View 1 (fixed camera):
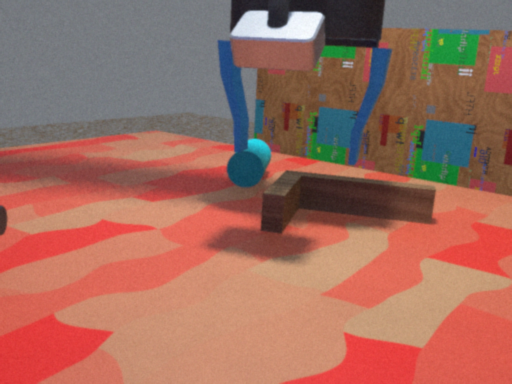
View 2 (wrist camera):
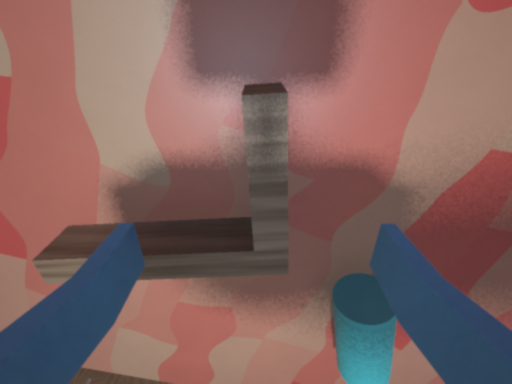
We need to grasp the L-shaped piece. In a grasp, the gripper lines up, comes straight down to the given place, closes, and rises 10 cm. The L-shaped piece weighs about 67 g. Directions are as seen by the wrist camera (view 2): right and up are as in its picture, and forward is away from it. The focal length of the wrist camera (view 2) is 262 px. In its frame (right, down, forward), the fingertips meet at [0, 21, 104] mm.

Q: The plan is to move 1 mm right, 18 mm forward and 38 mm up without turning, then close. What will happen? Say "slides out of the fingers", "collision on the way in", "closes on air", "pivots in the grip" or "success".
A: success

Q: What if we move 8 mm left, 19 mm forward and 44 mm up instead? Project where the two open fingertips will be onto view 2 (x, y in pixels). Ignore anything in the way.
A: [140, 142] and [339, 142]

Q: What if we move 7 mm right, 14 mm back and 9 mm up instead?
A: [142, 226] and [414, 227]

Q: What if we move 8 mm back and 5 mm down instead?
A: [130, 262] and [384, 262]
